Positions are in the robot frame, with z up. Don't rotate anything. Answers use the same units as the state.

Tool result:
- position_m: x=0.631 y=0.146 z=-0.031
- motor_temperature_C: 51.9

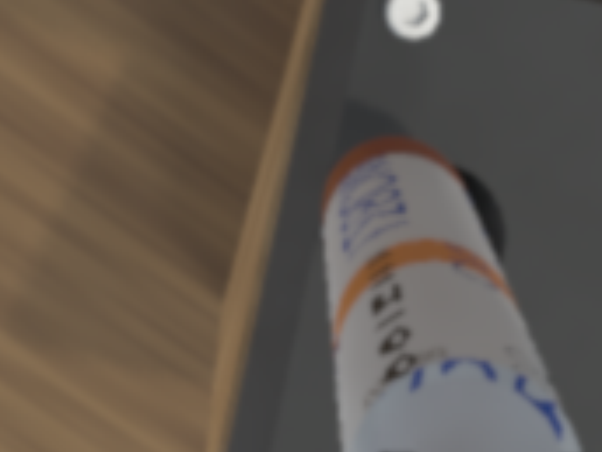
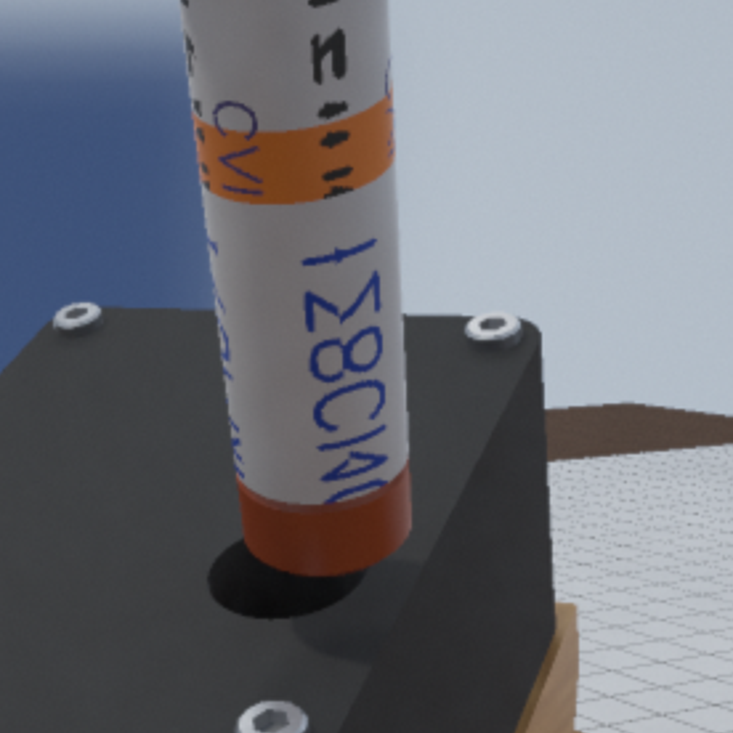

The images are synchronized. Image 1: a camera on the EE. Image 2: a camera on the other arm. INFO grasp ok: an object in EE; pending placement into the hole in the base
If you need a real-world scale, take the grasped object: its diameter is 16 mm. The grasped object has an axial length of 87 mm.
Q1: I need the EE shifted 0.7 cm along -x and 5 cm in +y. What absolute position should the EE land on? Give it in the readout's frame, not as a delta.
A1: x=0.624 y=0.196 z=-0.031
